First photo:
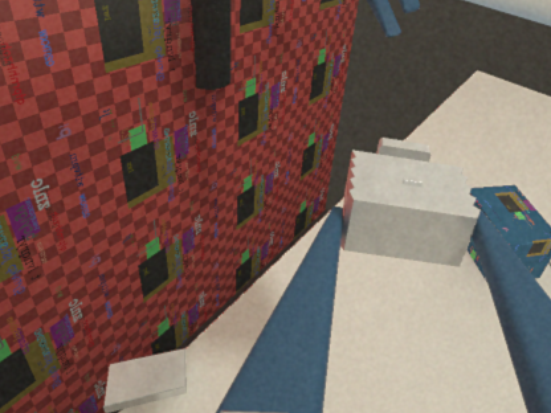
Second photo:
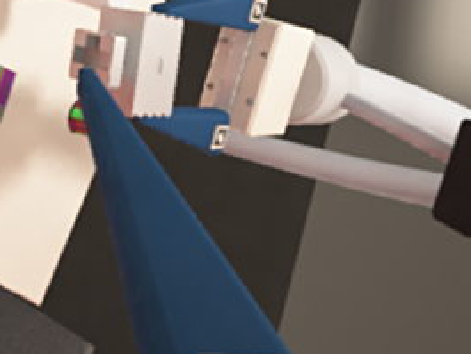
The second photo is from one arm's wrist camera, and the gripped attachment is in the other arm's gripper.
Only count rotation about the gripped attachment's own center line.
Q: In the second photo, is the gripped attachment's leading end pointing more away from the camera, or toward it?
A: Toward

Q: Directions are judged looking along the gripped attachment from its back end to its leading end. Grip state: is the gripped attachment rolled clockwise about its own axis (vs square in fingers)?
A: Yes

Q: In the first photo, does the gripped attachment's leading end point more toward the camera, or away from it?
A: Away

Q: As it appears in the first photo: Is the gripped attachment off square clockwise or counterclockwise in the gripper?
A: Clockwise

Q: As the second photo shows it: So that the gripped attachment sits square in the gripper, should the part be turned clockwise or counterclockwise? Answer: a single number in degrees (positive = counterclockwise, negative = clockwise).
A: -9
